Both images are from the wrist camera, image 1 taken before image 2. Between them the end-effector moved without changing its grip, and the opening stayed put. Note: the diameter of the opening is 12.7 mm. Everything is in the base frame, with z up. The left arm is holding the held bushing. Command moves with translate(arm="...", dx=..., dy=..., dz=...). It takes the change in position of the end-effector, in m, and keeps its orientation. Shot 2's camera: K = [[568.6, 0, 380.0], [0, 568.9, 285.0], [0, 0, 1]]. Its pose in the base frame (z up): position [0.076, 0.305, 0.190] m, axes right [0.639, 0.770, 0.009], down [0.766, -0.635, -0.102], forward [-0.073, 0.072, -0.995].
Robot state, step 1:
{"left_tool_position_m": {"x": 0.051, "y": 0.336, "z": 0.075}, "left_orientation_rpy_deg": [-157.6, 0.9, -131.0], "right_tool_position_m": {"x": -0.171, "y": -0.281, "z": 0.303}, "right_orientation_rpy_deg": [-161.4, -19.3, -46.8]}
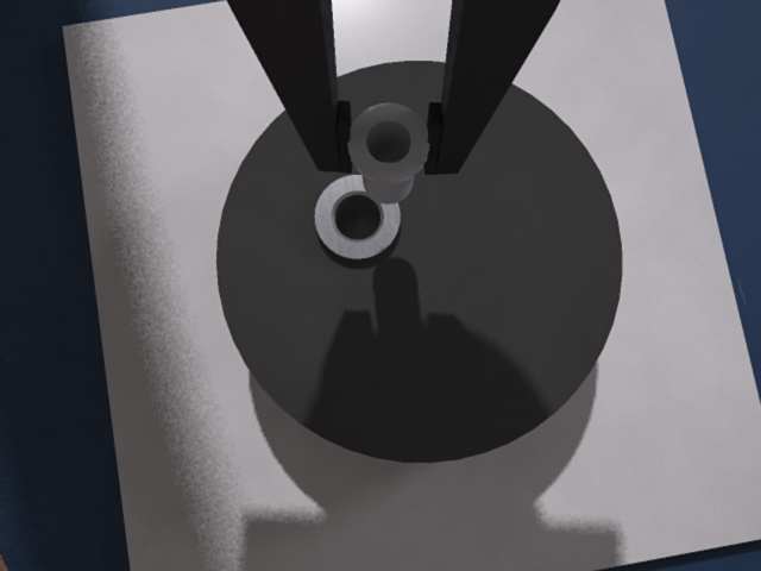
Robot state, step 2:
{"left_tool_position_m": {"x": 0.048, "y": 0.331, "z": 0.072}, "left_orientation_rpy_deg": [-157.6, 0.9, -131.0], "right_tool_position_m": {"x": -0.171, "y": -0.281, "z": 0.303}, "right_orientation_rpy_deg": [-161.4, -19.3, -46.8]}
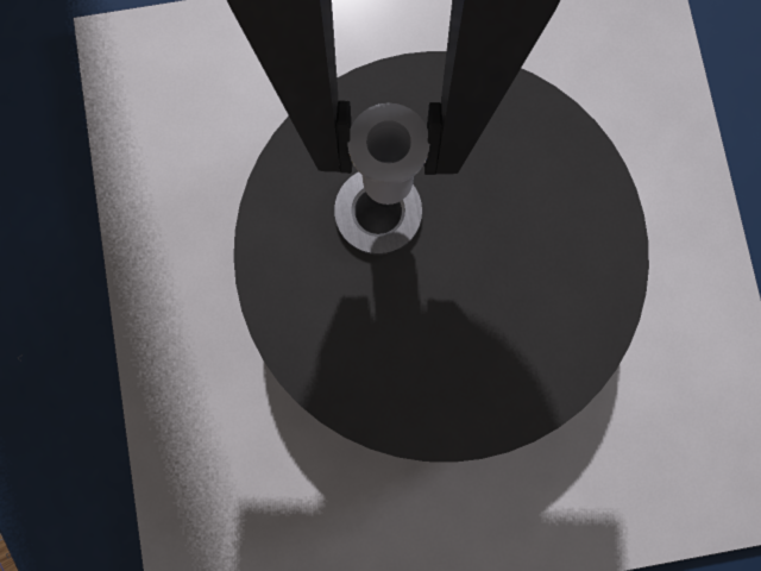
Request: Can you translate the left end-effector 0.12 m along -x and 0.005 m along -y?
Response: translate(arm="left", dx=-0.120, dy=-0.005, dz=0.000)

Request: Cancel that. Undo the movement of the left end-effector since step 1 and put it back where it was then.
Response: translate(arm="left", dx=0.003, dy=0.005, dz=0.003)
